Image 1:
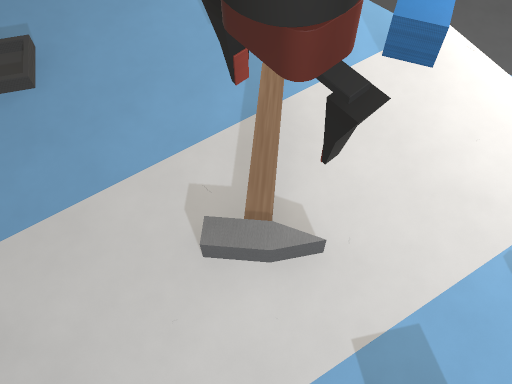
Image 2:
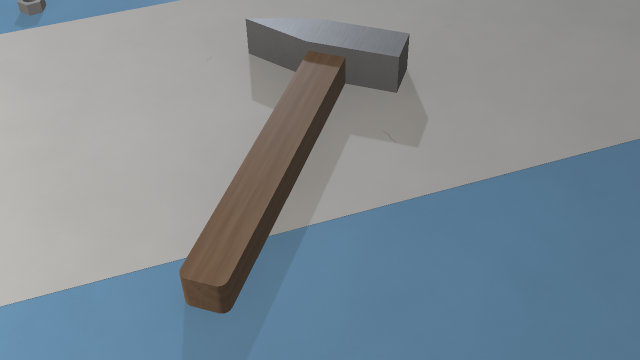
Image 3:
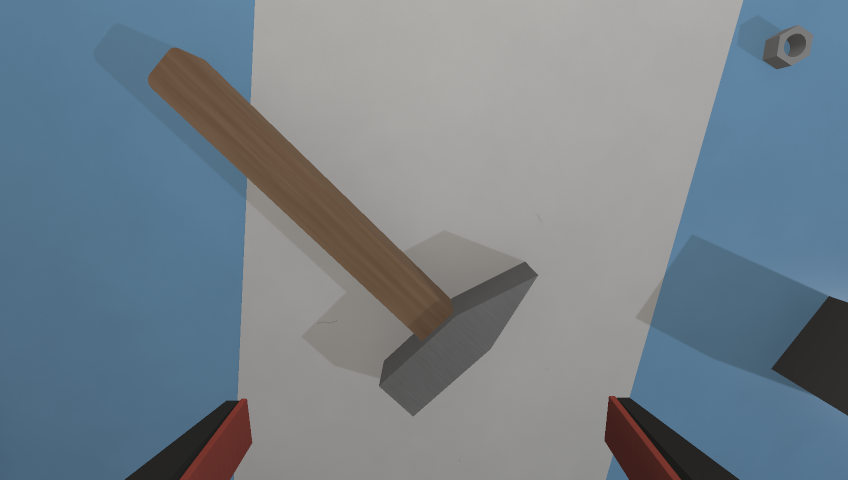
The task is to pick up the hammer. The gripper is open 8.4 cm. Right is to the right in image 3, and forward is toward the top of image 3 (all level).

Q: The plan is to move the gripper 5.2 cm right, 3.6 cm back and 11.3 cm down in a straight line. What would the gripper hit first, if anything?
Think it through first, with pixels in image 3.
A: Path of the gripper's tip: [427, 419] to [521, 338]
Height above the table: 13.3 cm to 2.0 cm
After 12.2 cm, a finger hits the hammer at [437, 351].
Answer: The hammer
